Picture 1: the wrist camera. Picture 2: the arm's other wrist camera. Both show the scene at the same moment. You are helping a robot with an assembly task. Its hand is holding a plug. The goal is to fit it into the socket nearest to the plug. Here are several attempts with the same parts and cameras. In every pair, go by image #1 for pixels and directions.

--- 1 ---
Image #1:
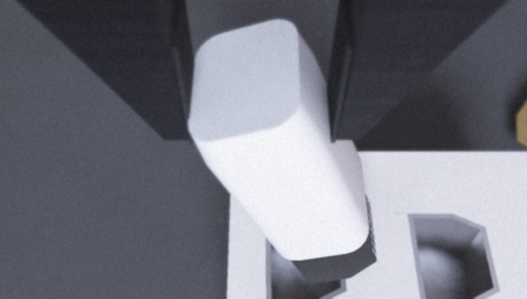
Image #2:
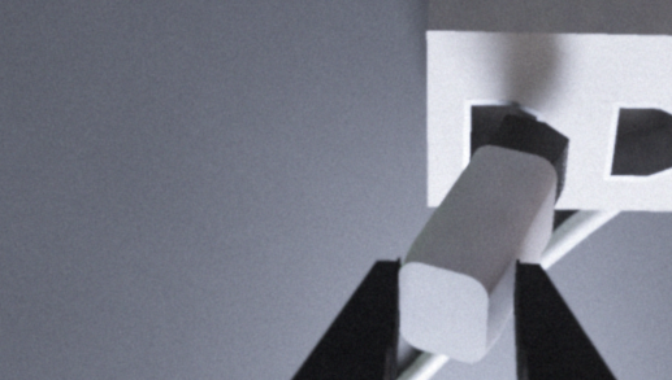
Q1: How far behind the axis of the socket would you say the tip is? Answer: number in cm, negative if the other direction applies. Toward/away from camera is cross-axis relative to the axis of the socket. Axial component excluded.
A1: 0.29
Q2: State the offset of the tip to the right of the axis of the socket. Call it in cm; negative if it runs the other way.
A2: 0.62
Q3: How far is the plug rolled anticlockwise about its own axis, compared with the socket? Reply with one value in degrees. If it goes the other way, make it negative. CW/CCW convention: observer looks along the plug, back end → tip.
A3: 0
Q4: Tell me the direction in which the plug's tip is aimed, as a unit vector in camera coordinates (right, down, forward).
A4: [0.35, 0.58, 0.74]

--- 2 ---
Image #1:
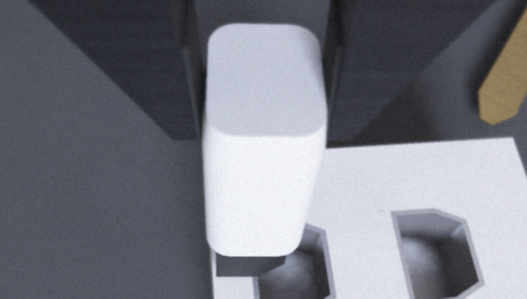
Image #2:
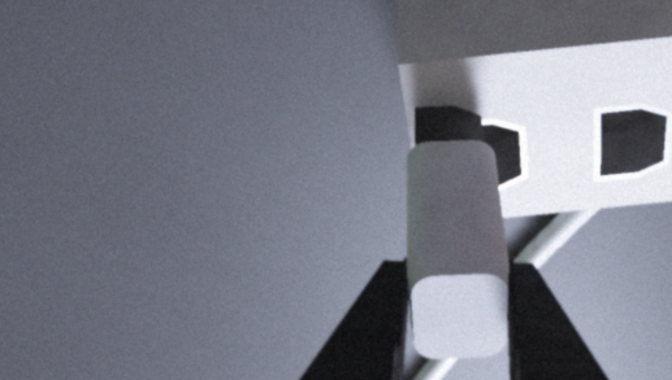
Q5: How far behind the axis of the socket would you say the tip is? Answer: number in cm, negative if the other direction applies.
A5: 0.35
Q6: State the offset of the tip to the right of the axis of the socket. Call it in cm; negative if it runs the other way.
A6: -0.96
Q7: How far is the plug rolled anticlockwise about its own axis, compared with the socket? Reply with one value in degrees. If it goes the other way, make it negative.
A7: -5
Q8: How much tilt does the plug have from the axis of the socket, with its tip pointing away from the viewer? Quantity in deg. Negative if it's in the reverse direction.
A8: -4
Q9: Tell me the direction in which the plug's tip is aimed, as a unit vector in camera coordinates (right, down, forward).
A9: [-0.06, 0.59, 0.81]

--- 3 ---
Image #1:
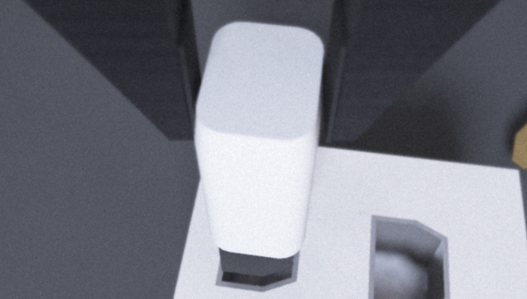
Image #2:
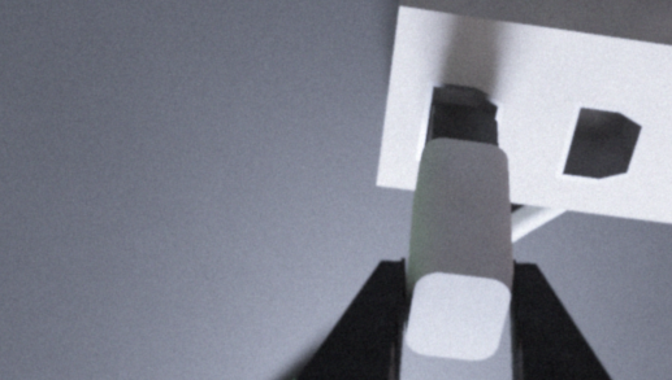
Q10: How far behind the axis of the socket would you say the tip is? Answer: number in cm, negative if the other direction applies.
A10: 0.00
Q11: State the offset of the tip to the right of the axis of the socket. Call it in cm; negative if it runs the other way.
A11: 0.01
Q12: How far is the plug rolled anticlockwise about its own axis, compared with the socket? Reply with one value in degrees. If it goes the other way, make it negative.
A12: 0
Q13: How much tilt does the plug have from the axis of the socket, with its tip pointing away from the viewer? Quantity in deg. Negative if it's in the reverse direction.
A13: 0
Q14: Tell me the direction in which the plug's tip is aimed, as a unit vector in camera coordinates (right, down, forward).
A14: [0.00, 0.58, 0.81]

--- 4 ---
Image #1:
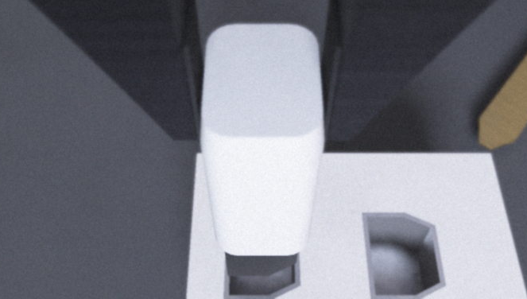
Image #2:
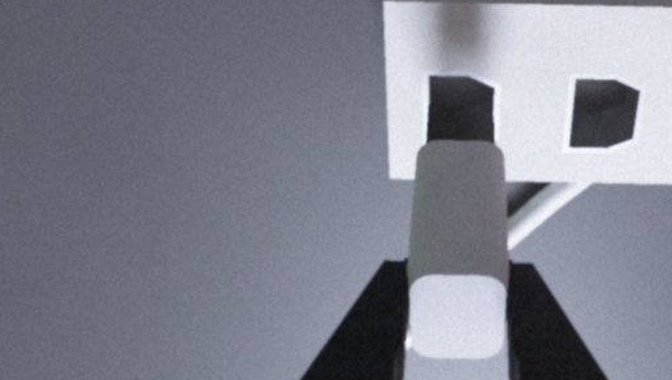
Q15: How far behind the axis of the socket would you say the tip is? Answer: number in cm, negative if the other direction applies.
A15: 0.00
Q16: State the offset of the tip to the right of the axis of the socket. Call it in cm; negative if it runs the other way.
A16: 0.00
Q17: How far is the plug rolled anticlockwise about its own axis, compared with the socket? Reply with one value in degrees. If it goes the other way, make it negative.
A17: 0
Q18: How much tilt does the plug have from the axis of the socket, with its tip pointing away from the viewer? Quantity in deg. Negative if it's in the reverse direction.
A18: 0
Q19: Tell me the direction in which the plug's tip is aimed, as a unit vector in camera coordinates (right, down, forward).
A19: [0.00, 0.58, 0.81]

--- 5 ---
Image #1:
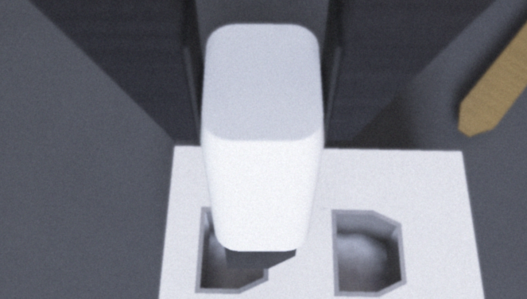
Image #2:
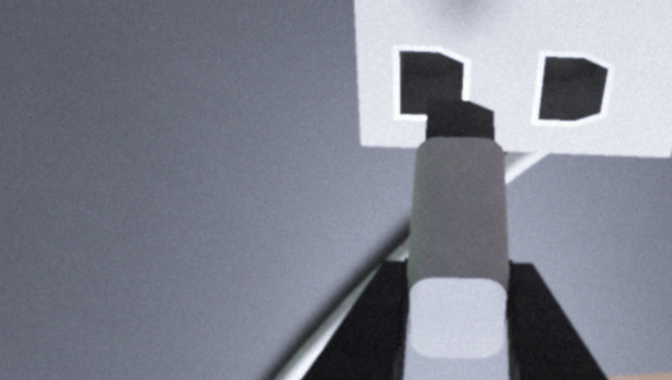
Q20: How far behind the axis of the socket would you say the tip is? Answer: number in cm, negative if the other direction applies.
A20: -0.08
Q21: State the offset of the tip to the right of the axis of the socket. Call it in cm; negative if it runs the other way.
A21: 0.65
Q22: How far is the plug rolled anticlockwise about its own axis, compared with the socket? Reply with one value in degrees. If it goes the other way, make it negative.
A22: 1
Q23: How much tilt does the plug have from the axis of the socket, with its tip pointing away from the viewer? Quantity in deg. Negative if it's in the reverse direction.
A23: -4
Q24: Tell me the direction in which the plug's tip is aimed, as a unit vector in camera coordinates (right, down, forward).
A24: [0.00, 0.55, 0.83]

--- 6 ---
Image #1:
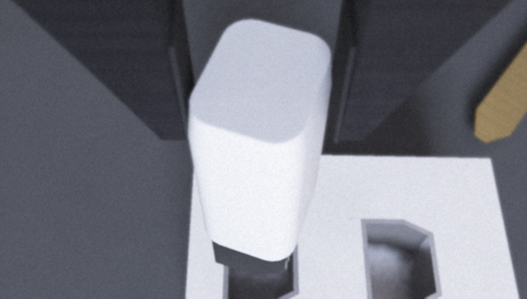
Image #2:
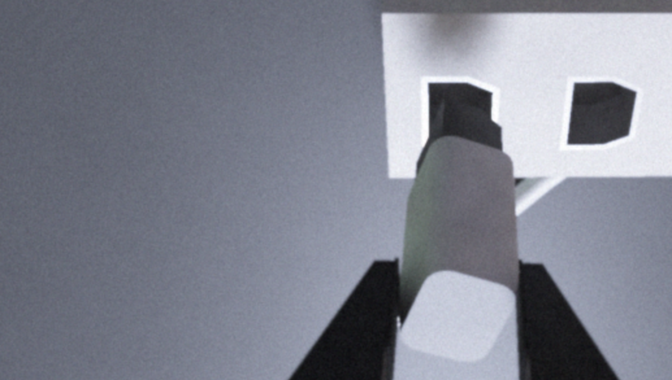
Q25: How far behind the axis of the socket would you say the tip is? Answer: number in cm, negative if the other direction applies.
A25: 0.23
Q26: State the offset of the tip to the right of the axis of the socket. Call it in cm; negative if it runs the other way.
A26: -0.05
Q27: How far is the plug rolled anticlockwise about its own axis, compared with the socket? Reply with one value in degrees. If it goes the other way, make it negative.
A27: -20
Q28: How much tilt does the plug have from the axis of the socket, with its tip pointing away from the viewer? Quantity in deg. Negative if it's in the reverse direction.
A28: -5
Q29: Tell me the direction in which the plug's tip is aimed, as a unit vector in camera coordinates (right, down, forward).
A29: [0.00, 0.58, 0.81]
